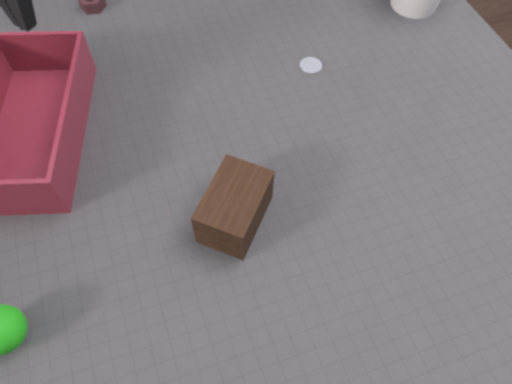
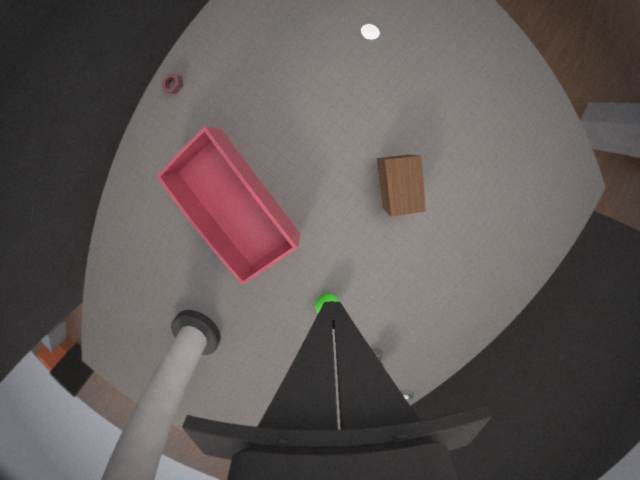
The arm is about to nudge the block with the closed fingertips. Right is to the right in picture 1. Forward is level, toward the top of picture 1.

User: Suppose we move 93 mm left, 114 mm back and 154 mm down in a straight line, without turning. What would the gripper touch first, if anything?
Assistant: Nothing
